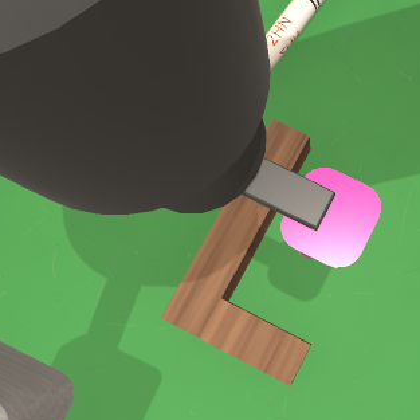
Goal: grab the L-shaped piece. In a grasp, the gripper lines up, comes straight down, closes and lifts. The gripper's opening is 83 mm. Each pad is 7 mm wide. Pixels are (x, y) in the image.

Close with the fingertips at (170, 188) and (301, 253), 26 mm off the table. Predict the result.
The fingers miss it, and close on air.
